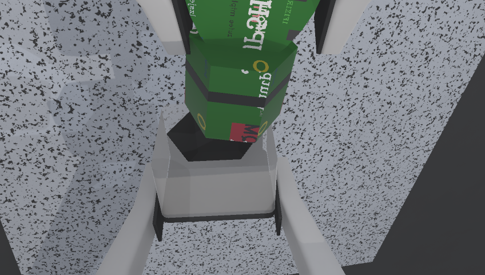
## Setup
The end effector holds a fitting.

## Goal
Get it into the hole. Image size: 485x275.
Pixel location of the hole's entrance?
[214, 131]
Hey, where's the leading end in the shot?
[232, 111]
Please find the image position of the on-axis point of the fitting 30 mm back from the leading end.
[247, 8]
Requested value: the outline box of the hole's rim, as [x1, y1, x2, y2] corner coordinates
[168, 106, 260, 161]
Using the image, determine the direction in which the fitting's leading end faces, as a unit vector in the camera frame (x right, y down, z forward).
[-0.13, 0.68, 0.72]
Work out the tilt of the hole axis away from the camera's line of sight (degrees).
51 deg
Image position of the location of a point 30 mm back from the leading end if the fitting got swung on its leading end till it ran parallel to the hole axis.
[227, 0]
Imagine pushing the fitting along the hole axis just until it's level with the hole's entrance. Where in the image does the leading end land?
[233, 148]
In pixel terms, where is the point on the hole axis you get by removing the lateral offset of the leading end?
[212, 96]
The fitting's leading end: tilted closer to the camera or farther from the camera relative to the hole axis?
Farther
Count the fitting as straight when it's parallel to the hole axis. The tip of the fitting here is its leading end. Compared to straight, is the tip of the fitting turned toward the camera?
No
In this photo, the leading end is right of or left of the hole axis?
Right
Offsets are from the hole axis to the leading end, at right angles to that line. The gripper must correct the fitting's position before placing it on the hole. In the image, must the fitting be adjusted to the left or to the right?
To the left
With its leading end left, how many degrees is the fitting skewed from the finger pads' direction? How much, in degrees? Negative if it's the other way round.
8
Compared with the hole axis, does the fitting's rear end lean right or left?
Right
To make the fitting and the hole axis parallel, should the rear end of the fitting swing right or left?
Left
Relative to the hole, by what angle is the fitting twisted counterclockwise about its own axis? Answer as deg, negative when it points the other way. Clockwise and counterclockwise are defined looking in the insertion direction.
-4
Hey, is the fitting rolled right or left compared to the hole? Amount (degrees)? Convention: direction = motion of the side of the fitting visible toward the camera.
Left, 4 deg
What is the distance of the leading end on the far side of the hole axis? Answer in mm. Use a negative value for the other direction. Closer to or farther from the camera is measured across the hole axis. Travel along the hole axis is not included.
-8.1
